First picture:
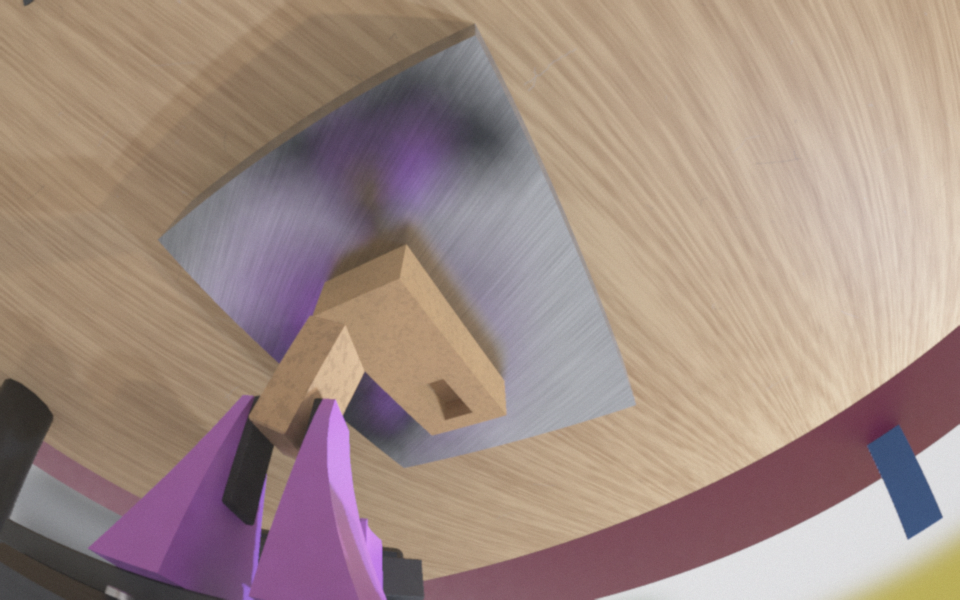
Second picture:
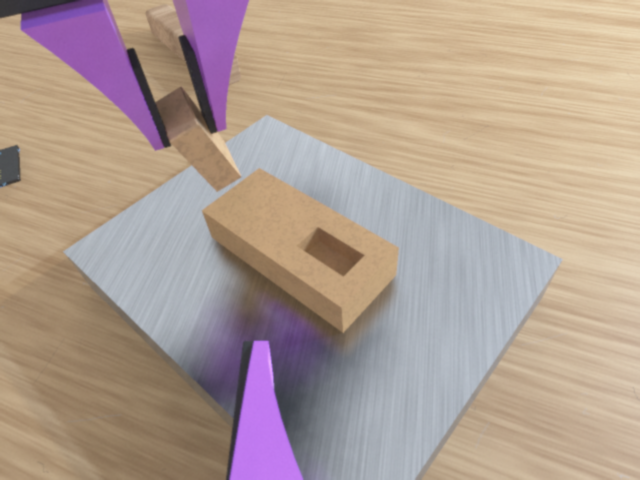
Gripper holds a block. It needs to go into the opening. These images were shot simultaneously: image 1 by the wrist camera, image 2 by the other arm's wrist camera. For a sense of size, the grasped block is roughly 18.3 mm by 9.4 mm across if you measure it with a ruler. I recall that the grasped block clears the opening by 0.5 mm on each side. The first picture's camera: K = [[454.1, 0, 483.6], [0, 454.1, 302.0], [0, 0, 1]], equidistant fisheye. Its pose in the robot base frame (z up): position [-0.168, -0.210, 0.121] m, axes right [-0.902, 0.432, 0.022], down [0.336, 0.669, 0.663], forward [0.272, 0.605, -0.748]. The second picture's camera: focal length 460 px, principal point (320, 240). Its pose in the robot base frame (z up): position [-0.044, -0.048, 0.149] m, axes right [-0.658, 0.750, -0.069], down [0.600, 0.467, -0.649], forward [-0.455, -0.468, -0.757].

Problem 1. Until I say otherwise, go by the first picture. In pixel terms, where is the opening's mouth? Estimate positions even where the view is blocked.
(444, 400)
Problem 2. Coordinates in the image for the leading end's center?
(339, 343)
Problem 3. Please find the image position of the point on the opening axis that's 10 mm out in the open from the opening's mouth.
(442, 428)
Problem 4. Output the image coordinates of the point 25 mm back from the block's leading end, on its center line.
(288, 435)
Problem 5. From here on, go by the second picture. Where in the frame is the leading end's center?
(221, 166)
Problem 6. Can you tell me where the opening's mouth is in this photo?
(330, 250)
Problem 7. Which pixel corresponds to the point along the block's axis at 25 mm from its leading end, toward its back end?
(179, 118)
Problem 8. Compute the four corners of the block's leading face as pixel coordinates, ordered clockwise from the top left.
(203, 156), (223, 143), (240, 177), (218, 191)
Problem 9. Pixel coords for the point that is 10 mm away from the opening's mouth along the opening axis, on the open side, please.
(328, 229)
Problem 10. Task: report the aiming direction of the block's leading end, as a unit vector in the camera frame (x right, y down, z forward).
[0.29, 0.42, 0.86]
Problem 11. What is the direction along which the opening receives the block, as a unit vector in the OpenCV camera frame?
[0.07, 0.65, 0.76]
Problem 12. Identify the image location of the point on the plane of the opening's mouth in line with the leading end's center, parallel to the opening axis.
(229, 194)
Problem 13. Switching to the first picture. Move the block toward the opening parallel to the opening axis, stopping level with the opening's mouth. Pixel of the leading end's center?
(349, 306)
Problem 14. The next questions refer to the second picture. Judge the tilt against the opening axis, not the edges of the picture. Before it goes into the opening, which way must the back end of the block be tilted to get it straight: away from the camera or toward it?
The back end must be tilted 11.3° away from the camera.
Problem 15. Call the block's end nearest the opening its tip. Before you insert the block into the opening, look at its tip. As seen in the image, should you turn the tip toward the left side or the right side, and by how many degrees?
The left side, 15.8 degrees
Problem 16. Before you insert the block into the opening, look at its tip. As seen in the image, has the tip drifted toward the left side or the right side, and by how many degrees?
The right side, 15.8 degrees
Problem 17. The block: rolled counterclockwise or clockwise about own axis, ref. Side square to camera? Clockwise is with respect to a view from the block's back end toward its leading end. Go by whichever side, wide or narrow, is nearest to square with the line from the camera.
Clockwise
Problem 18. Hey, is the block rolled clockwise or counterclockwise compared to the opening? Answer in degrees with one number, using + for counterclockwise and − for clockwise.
-25.4
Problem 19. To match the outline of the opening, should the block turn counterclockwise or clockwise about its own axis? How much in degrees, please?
Counterclockwise, 25.4 degrees
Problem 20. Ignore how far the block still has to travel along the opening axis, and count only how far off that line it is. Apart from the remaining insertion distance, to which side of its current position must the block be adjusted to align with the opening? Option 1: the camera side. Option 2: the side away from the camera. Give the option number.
1
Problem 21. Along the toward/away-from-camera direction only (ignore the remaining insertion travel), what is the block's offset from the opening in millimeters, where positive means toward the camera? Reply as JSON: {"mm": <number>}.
{"mm": -35}
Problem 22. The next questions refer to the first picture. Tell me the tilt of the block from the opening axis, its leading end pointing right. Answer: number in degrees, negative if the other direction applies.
+15.5
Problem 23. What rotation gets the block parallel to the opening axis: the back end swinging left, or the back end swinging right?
Right
